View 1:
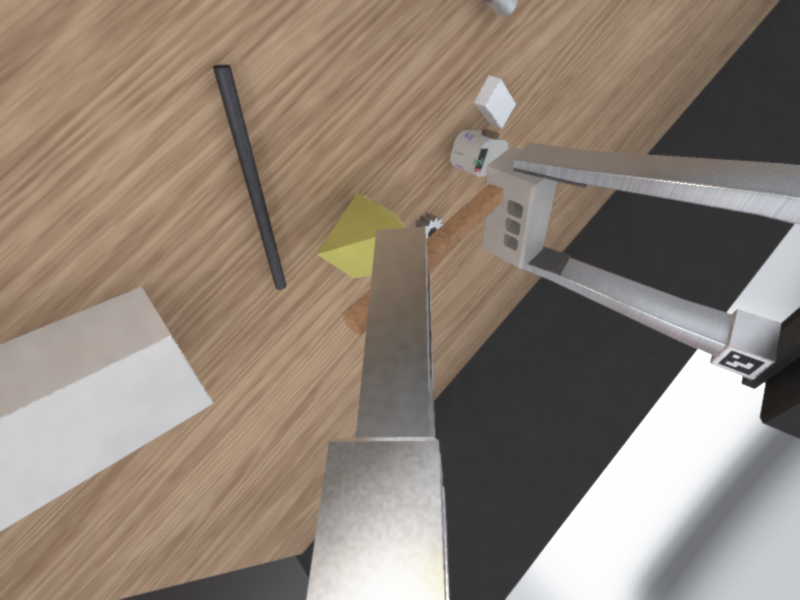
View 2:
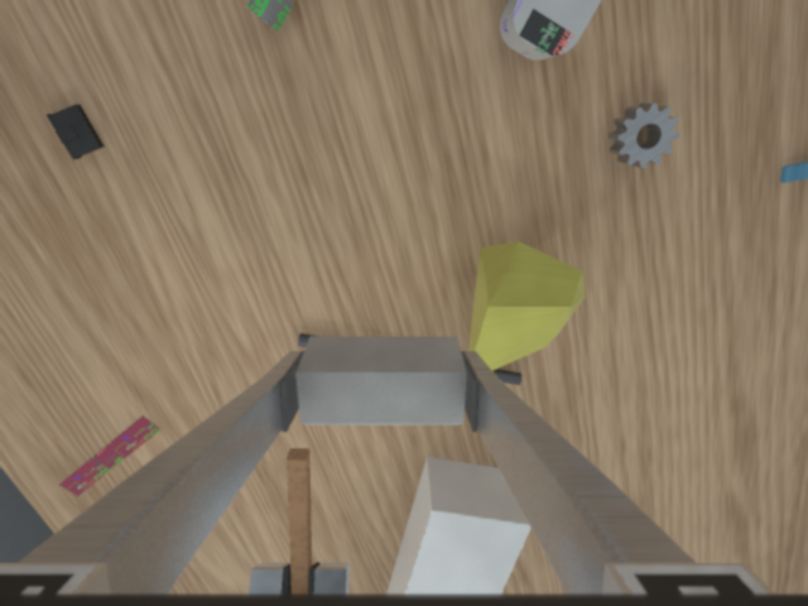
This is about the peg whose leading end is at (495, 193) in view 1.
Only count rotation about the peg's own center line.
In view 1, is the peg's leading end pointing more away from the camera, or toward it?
away
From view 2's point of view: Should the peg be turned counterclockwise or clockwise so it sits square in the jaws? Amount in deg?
0 degrees
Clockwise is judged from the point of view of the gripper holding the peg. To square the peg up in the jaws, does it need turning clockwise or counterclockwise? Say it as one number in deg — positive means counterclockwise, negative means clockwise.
0
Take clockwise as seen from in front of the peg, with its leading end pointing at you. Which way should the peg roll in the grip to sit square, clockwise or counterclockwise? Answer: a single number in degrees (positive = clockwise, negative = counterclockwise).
0
